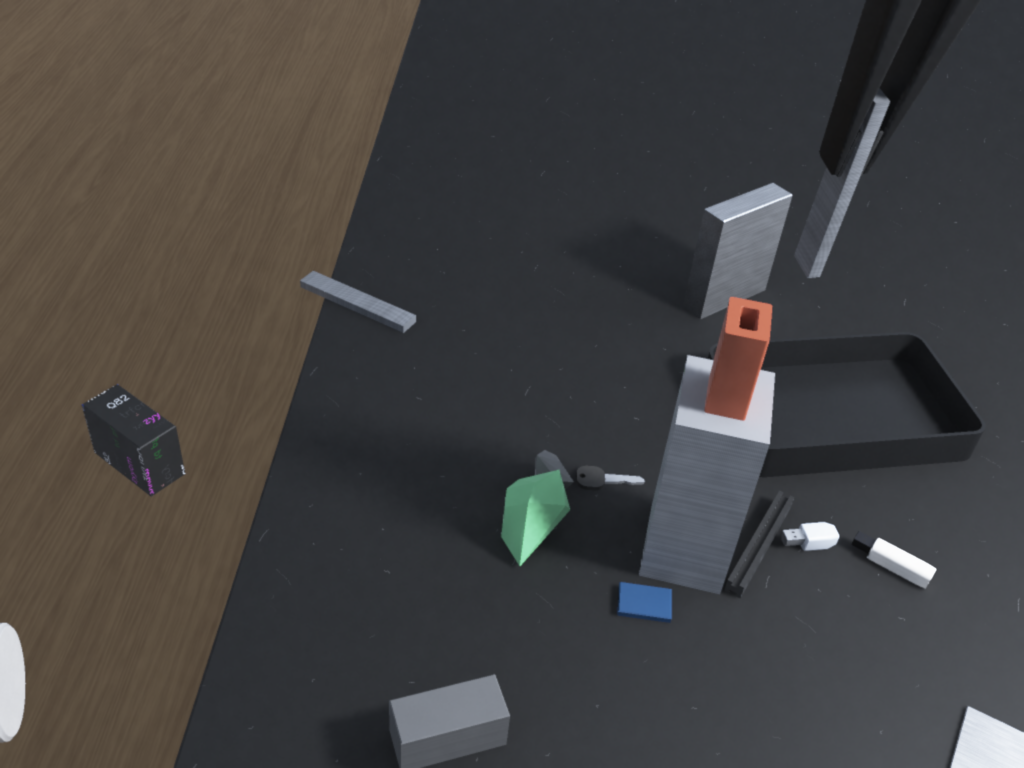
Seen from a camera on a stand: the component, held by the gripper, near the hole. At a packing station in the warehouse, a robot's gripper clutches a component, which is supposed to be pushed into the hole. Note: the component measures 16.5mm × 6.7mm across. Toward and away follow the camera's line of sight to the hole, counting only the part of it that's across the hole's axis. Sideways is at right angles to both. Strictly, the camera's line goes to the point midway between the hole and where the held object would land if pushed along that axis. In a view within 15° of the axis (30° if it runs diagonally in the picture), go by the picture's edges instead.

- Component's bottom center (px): [806, 265]
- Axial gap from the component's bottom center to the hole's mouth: 36.1 mm
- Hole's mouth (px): [749, 318]
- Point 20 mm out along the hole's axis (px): [758, 286]
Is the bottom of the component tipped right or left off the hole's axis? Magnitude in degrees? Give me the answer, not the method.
3 deg left
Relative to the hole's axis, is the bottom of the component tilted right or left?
Left
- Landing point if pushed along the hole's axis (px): [788, 324]
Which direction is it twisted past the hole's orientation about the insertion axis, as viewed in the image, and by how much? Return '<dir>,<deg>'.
counterclockwise,27
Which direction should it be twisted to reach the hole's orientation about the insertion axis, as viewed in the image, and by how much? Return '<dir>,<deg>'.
clockwise,27
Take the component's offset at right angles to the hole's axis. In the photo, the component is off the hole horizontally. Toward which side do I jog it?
The left side
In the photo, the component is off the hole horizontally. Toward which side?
The right side
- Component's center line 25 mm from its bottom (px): [822, 226]
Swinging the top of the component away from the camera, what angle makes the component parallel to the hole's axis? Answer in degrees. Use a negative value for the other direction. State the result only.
+7
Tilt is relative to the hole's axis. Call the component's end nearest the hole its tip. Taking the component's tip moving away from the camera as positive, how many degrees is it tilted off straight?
7°
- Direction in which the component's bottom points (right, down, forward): [-0.07, 0.65, 0.76]
